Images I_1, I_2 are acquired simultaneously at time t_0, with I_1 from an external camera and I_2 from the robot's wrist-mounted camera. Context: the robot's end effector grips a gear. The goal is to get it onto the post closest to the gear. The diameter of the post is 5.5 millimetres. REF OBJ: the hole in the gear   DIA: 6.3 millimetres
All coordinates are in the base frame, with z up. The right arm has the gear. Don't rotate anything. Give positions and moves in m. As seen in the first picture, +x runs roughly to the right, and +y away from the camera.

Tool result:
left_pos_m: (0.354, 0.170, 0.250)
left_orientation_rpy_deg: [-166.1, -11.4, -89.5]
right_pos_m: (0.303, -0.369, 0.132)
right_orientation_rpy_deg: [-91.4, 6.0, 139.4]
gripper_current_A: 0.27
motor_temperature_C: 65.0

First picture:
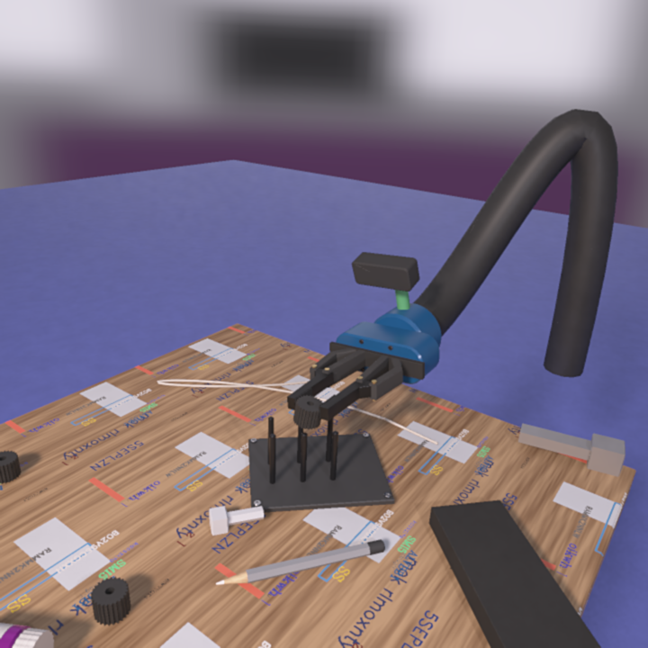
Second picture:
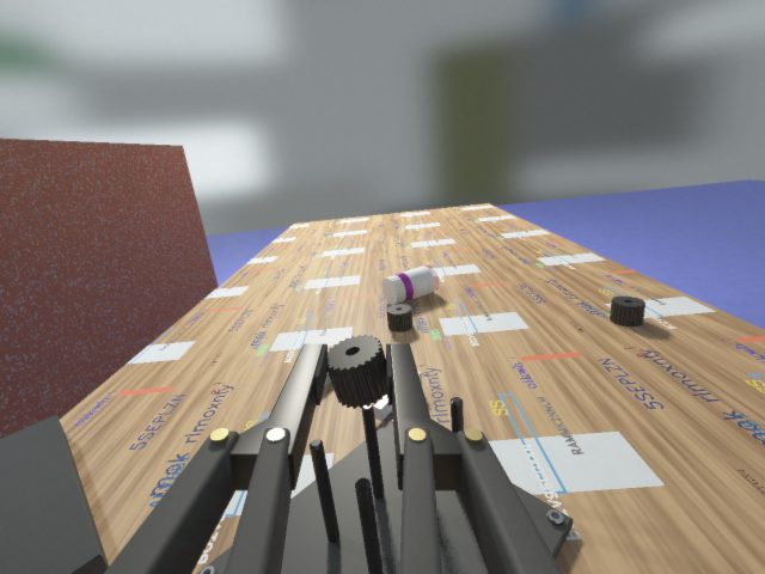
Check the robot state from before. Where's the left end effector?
(0.354, 0.170, 0.250)
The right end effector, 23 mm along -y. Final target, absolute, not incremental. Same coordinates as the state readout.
(0.303, -0.392, 0.132)
